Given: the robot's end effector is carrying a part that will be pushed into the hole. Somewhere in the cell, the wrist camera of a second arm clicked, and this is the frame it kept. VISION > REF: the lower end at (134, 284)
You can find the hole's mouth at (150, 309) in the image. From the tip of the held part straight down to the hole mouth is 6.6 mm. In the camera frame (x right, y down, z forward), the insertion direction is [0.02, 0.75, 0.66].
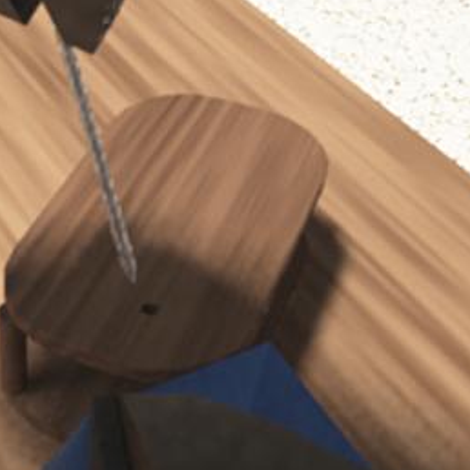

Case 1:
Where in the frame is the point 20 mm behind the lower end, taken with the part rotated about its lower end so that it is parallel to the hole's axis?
(143, 184)

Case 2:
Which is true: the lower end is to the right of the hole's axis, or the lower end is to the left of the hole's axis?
left

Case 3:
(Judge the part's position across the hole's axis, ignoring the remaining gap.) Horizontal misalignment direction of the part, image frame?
left

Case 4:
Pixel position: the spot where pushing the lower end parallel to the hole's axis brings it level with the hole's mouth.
(131, 314)

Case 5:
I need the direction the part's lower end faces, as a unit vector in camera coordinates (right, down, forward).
[0.29, 0.90, 0.33]

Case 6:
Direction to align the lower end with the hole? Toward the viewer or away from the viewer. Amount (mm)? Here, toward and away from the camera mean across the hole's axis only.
1.5 mm away

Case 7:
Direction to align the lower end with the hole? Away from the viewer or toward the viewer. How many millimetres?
1.5 mm away

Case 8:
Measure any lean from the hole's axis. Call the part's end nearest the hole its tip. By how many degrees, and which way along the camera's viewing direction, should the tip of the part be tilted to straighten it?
18° away from the camera

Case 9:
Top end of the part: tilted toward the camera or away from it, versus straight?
Away

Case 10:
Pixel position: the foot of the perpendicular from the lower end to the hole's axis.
(153, 279)

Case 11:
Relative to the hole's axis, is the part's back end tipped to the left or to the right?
left

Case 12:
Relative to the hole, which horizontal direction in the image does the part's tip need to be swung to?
Left
